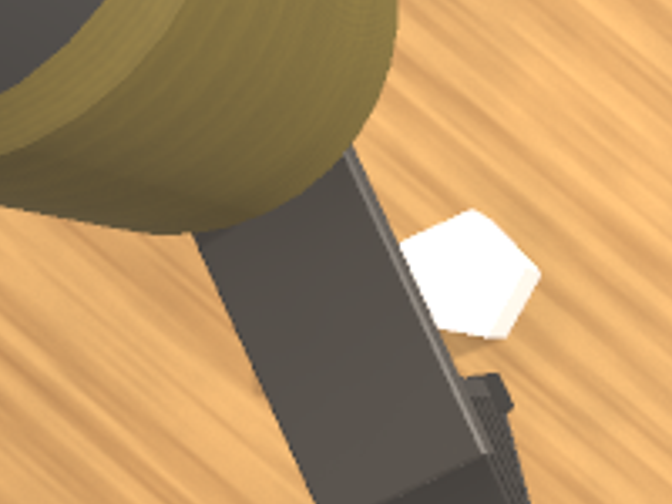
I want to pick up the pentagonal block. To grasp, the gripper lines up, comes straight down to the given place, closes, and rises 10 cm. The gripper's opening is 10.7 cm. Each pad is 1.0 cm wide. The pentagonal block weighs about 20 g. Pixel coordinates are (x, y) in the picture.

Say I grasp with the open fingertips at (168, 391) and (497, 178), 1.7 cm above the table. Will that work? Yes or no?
No
